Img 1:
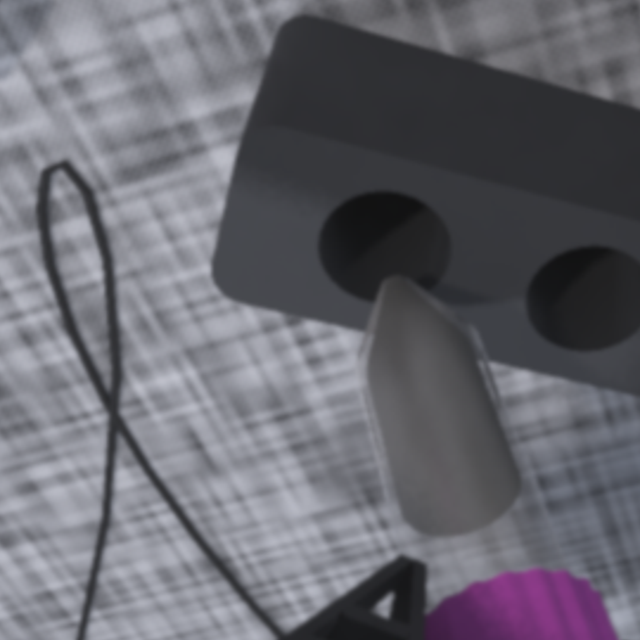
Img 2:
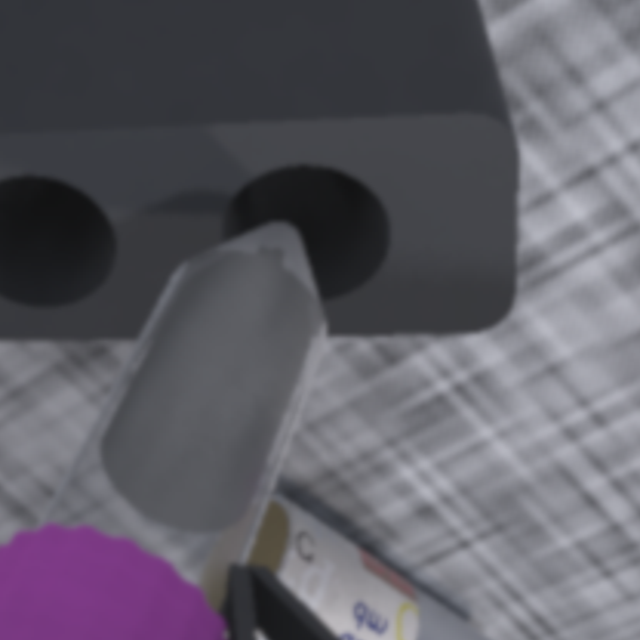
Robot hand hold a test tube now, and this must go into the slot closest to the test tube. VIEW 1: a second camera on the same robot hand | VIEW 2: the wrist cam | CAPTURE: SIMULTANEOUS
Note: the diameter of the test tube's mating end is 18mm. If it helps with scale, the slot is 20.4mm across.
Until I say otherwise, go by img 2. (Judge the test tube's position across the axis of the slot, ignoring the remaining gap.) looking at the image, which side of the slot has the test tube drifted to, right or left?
left

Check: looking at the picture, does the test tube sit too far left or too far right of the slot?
Too far left

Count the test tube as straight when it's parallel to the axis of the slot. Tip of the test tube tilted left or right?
Right

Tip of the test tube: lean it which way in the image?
Left

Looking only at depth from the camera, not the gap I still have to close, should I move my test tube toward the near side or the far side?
Toward the far side.

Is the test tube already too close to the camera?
Yes
